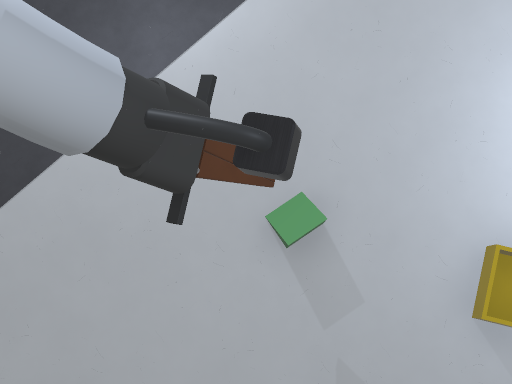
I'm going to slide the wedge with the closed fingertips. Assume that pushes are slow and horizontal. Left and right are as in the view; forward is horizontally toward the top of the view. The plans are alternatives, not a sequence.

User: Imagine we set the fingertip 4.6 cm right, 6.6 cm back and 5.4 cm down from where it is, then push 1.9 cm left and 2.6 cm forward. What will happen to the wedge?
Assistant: It slides, and turns clockwise by about 35° (seen from above).

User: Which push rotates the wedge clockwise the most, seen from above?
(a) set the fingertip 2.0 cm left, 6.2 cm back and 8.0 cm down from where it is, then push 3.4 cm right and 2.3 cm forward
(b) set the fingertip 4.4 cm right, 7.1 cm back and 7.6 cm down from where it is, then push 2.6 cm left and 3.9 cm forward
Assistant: (b)

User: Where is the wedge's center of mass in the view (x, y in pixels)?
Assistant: (298, 223)

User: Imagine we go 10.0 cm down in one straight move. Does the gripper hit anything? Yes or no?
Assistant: Yes

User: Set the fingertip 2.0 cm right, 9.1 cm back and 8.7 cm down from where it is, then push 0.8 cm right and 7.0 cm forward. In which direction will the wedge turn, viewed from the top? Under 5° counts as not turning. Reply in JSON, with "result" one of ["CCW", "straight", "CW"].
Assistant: {"result": "CW"}

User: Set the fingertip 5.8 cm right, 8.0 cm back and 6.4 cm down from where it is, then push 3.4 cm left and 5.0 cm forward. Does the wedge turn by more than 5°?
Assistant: Yes.

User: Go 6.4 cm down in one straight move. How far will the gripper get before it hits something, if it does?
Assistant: All the way

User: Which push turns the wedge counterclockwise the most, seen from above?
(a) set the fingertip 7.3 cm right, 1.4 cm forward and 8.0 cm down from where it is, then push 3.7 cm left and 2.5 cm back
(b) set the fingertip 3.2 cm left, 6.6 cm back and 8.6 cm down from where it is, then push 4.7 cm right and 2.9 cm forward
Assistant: (a)
